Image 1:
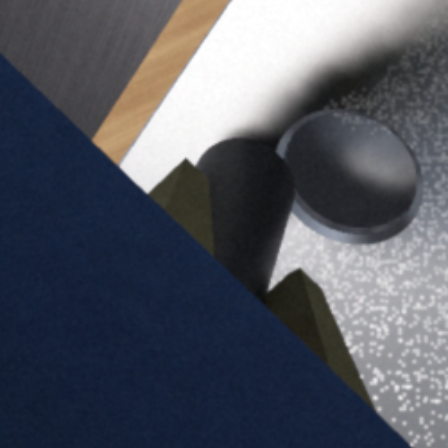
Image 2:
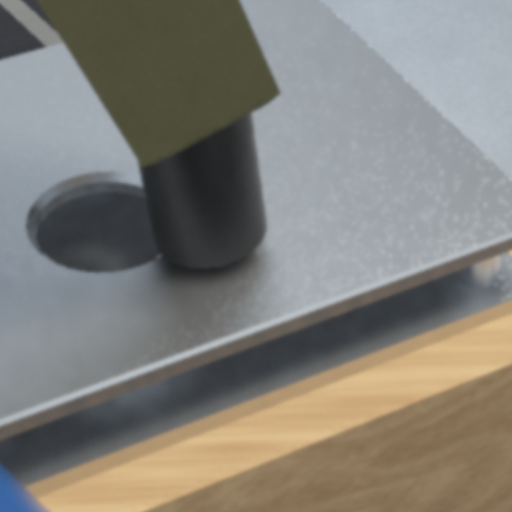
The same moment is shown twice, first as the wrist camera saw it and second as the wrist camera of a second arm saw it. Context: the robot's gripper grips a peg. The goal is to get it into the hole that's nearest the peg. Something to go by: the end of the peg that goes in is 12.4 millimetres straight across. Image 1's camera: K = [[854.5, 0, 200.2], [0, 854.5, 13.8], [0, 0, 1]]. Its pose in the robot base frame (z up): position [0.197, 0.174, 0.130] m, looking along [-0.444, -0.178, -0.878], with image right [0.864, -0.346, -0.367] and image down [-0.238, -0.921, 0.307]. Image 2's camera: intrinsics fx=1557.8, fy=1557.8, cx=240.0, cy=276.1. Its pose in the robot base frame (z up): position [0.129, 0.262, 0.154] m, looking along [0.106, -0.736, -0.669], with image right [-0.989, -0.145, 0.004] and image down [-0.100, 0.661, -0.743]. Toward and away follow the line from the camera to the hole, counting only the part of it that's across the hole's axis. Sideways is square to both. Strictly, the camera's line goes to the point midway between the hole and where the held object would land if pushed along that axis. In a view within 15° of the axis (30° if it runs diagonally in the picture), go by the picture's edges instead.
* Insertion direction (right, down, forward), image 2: [0.00, 0.74, 0.67]
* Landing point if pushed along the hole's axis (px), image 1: [247, 178]
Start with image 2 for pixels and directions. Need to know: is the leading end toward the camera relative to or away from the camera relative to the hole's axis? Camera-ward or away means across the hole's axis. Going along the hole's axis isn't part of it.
Toward
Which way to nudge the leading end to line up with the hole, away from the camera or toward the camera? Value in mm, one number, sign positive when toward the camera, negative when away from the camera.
-4.5
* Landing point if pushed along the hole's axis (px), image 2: [211, 242]
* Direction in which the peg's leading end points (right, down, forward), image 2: [0.12, 0.77, 0.63]
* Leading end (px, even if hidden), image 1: [244, 182]
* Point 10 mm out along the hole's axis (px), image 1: [325, 223]
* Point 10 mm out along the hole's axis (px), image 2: [100, 147]
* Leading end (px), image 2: [211, 236]
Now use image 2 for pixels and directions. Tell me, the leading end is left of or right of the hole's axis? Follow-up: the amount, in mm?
Right, 11.4 mm
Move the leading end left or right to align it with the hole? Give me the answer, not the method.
Left
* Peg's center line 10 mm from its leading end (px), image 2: [198, 161]
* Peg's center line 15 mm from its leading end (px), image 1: [216, 250]
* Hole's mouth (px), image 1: [346, 178]
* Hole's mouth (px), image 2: [105, 220]
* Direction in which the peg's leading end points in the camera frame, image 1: [0.25, -0.30, 0.92]
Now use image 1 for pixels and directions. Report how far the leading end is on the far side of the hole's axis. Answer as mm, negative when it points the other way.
7.2
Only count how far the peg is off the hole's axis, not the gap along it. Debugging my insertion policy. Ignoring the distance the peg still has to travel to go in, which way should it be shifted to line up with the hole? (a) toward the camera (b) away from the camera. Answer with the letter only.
a
